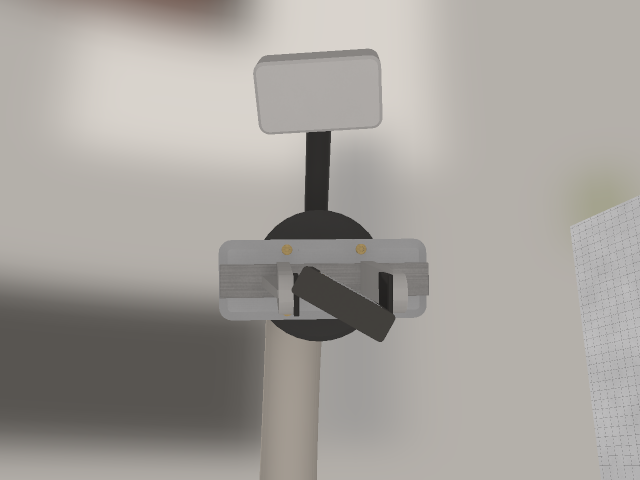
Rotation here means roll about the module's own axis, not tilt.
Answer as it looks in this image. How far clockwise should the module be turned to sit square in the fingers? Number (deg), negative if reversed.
-29.9
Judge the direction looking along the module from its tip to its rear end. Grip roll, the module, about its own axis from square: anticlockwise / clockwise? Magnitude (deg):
29.9° clockwise
